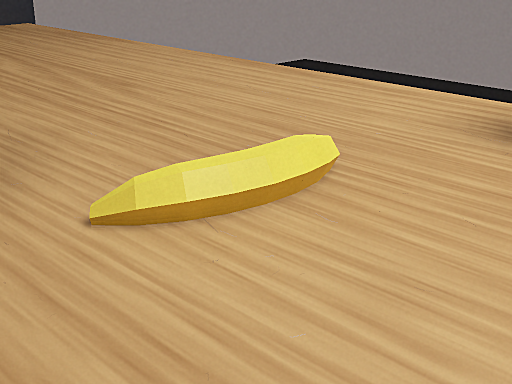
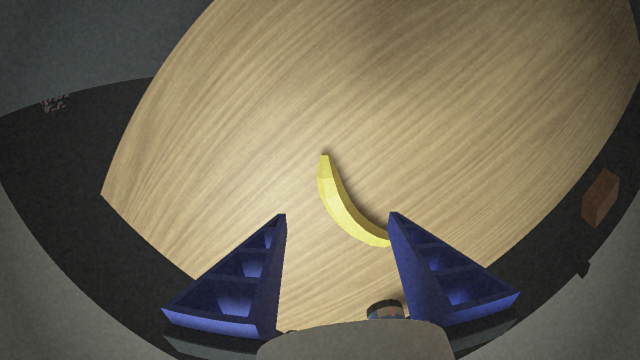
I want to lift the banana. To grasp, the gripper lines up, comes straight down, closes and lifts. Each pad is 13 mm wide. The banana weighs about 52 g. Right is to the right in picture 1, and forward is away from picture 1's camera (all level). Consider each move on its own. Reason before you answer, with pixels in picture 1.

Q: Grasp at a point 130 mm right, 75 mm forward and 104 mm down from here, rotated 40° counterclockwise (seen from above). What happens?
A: Open fingertips: [329, 135] and [412, 157]
Their height above the table: 11 mm
Way in: clear.
Between the pads: nothing. They close 5 mm to the side of it.
Answer: The fingers miss it, and close on air.

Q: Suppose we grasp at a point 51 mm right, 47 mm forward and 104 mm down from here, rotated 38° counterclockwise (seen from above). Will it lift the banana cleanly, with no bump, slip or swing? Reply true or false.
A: Open fingertips: [187, 151] and [254, 177]
Their height above the table: 11 mm
Way in: a finger hits the banana at [258, 154].
Answer: false

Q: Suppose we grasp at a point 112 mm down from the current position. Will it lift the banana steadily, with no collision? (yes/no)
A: Open fingertips: [84, 239] and [111, 191]
Their height above the table: 3 mm
Way in: clear.
The fingers overlap it by 10 mm from their tips.
Width at the pads: 14 mm
Once gripped, the pads press on it about 20° from head-on.
Weight: about 52 g
Center of mass: [247, 175], 71 mm horizontally from the middle of where it's gripped
The pads can hold that.
Answer: yes

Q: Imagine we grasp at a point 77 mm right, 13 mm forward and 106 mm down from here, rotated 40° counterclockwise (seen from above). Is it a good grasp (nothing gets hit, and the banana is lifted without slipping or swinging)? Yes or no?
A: Open fingertips: [232, 174] and [317, 205]
Their height above the table: 8 mm
Way in: clear.
The fingers overlap it by 15 mm from their tips.
Width at the pads: 27 mm
Once gripped, the pads press on it head-on.
Weight: about 52 g
Center of mass: [247, 175], 6 mm horizontally from the middle of where it's gripped
The pads can hold that.
Answer: Yes

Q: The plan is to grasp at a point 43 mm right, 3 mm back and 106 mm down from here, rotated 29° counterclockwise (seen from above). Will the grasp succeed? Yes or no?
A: Open fingertips: [167, 183] and [223, 222]
Their height above the table: 9 mm
Way in: clear.
The fingers overlap it by 14 mm from their tips.
Width at the pads: 25 mm
Once gripped, the pads press on it head-on.
Weight: about 52 g
Center of mass: [247, 175], 37 mm horizontally from the middle of where it's gripped
The pads can hold that.
Answer: Yes

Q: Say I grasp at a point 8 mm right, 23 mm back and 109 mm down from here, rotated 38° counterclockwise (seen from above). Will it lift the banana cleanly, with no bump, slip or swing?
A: Open fingertips: [75, 206] and [140, 247]
Their height above the table: 6 mm
Way in: clear.
The fingers overlap it by 4 mm from their tips.
They meet a corner or a slope.
That's too steep for friction to hold.
Answer: No.

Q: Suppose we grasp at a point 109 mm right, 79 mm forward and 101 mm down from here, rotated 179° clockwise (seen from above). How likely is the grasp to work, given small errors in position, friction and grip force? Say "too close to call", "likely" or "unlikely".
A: Open fingertips: [321, 125] and [334, 154]
Their height above the table: 14 mm
Way in: a finger hits the banana at [322, 142].
Answer: unlikely
